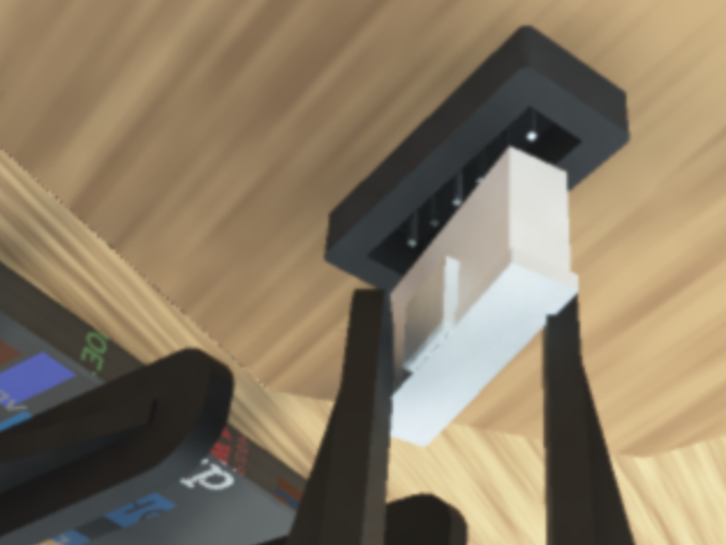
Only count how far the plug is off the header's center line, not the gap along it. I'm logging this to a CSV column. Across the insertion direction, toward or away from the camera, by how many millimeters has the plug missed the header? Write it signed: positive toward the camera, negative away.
-1.5
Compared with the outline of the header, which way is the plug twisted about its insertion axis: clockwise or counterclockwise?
It's twisted counterclockwise.
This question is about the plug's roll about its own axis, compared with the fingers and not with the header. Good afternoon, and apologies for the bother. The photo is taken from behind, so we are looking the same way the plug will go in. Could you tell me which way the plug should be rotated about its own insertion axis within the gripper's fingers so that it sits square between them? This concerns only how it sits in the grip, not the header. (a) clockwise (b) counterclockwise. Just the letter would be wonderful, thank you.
b
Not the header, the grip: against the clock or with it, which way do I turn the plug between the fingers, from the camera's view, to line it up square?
against
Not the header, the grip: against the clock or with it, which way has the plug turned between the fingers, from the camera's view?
with
